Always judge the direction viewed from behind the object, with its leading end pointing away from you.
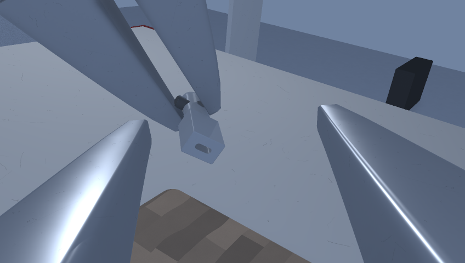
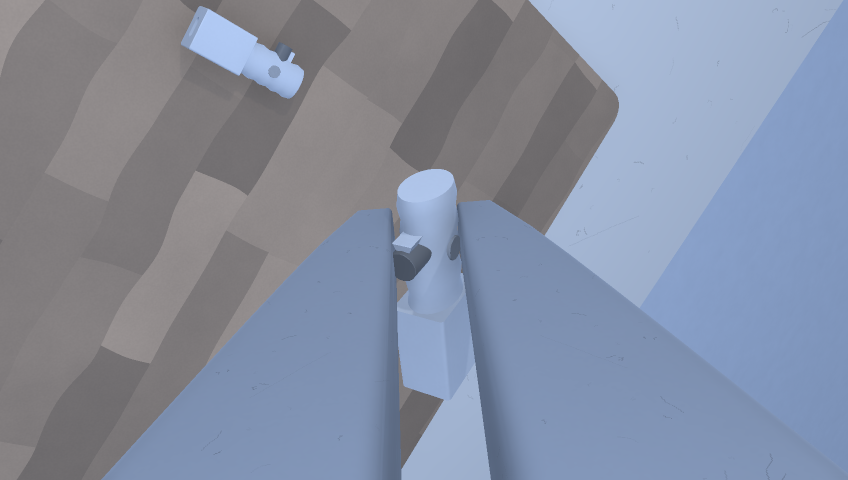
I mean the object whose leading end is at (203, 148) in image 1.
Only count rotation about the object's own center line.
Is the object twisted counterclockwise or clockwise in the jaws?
clockwise

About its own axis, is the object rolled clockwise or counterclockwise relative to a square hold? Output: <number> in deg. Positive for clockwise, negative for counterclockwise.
+30

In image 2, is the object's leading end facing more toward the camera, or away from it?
away
